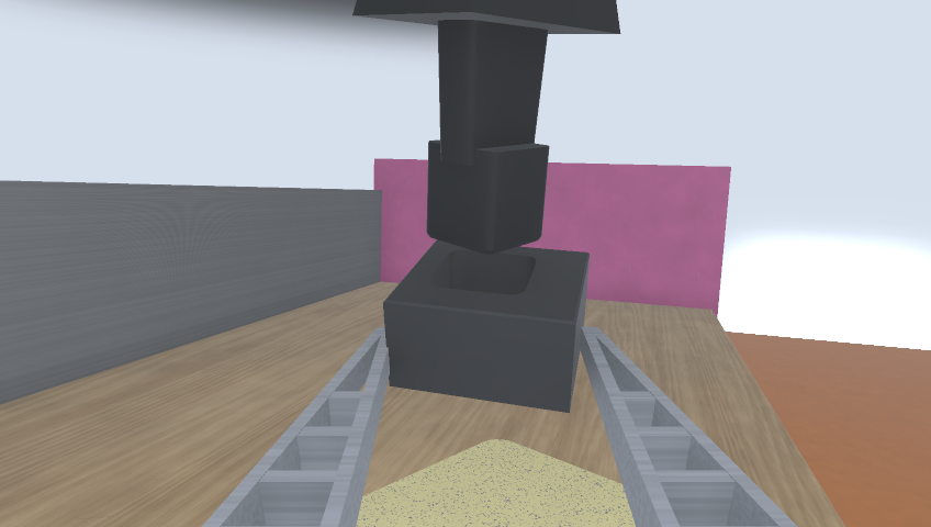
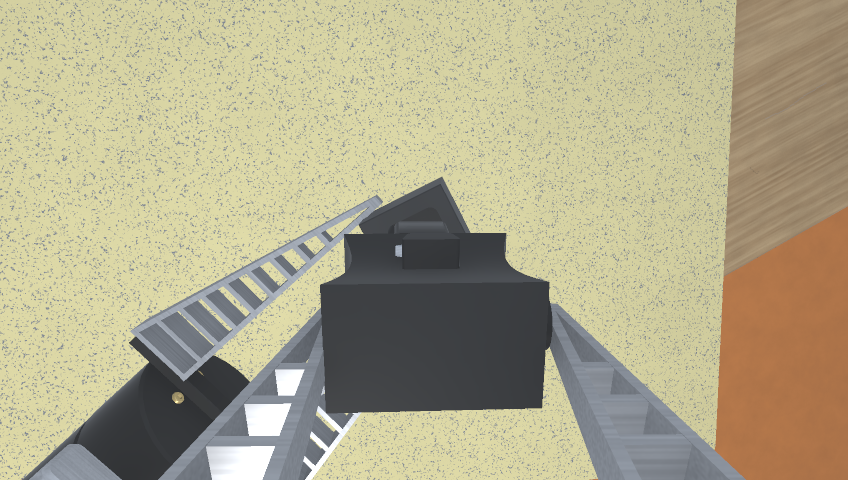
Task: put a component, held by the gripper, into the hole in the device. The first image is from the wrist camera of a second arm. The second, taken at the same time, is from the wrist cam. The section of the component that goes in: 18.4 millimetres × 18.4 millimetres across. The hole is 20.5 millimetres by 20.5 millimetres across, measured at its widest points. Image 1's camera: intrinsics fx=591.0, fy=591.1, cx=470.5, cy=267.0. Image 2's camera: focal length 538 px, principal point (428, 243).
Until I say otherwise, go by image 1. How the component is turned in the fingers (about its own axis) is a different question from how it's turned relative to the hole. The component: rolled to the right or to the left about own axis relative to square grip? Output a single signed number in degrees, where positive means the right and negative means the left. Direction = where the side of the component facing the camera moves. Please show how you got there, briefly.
Across its leading end, its midline runs from (454, 229) to (517, 247)
Square in the fingers, that would run from (453, 229) to (517, 247)
So it's rolled about 0°
So: 0
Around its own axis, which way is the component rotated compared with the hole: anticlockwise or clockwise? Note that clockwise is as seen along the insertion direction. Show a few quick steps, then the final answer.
Across its leading end, its midline runs from (454, 229) to (517, 247)
Matched to the hole, that would run from (444, 233) to (525, 242)
So it's rolled about 27° clockwise
So: Clockwise
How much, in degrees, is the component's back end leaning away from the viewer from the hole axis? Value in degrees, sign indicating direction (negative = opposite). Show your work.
If it were straight, the component would be seen about 69° from end-on
It's seen about 74° from end-on
Its back end leans 74 - 69 = 5° away from the viewer, so its leading end points toward the viewer
So: 5
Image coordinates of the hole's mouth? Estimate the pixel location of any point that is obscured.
(484, 270)
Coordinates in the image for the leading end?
(484, 237)
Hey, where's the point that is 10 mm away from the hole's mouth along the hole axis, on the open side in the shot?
(484, 226)
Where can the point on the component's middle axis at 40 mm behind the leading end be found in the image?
(495, 34)
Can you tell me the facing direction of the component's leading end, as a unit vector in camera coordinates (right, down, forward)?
[-0.04, 0.95, 0.32]
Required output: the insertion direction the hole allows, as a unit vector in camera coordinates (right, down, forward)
[0.01, 0.91, 0.41]
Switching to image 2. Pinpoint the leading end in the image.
(420, 246)
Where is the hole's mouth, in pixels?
(421, 240)
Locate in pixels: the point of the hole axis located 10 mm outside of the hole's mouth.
(420, 248)
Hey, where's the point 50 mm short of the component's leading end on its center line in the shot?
(427, 290)
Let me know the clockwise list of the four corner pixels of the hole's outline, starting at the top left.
(384, 228), (433, 204), (458, 252), (410, 275)
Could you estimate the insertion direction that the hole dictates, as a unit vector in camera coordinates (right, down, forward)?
[0.05, -0.26, 0.97]
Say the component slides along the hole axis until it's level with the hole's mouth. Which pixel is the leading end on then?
(421, 240)
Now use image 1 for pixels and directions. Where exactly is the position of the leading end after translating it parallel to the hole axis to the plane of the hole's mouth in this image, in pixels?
(484, 270)
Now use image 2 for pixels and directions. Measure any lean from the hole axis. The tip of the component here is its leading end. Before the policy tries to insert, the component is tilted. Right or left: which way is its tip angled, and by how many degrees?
Left, 5 degrees
